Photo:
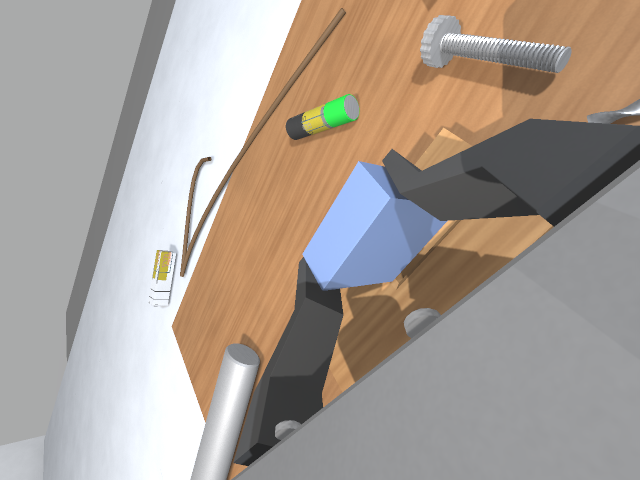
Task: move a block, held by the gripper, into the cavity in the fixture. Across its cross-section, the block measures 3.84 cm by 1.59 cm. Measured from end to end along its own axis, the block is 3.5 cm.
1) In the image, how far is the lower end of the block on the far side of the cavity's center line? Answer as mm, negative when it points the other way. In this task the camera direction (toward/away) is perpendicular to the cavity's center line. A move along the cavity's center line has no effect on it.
-2
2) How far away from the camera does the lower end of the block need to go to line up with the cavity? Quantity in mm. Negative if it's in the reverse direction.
2
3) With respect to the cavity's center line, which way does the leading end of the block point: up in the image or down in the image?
Up
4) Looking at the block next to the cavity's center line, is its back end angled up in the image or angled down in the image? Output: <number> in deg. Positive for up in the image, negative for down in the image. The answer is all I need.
-8.8
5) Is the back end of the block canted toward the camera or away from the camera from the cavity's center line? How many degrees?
Away, 4.4°
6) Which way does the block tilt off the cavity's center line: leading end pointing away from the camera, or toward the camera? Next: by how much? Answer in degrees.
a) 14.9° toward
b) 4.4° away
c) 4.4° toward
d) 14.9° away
c
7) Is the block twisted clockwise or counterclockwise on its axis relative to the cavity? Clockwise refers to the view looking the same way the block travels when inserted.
Clockwise
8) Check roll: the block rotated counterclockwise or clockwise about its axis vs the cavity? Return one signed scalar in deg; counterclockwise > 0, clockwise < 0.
-4.4
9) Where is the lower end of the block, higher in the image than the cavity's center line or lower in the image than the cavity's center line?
Lower
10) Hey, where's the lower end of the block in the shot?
[410, 231]
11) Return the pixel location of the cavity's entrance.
[415, 229]
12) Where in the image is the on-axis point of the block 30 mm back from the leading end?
[351, 230]
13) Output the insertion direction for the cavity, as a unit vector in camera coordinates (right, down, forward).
[0.70, 0.12, 0.70]
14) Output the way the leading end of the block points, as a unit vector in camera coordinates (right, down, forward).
[0.79, -0.01, 0.62]
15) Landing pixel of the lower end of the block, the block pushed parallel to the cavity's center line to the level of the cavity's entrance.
[419, 234]
